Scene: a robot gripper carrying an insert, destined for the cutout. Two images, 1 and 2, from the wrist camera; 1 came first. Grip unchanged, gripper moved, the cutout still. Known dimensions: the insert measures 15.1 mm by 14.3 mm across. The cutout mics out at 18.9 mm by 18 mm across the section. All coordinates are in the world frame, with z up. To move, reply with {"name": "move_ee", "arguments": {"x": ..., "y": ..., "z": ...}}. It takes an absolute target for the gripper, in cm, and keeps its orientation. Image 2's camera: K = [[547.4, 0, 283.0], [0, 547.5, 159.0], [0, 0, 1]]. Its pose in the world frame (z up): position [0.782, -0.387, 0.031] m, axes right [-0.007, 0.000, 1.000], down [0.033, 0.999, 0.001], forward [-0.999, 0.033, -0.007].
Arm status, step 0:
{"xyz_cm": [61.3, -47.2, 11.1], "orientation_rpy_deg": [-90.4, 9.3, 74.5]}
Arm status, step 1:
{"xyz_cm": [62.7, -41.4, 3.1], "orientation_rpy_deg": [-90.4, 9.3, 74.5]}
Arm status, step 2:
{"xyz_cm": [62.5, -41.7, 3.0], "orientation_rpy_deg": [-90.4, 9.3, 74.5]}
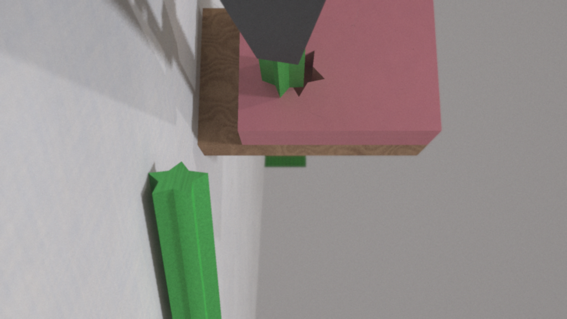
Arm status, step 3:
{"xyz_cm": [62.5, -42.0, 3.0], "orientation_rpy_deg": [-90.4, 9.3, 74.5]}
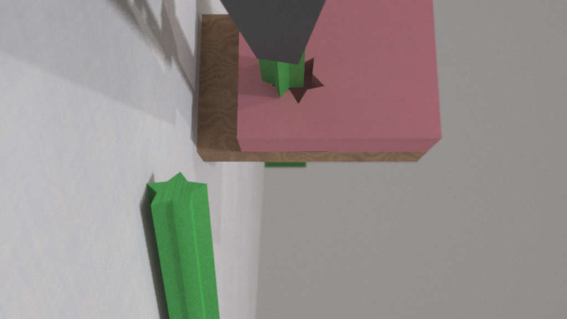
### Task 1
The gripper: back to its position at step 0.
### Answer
{"name": "move_ee", "arguments": {"x": 61.3, "y": -47.2, "z": 11.1}}

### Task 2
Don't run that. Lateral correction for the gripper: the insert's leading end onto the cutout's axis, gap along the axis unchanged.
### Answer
{"name": "move_ee", "arguments": {"x": 62.5, "y": -42.0, "z": 3.5}}

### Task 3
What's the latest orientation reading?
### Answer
[-90.4, 9.3, 74.5]
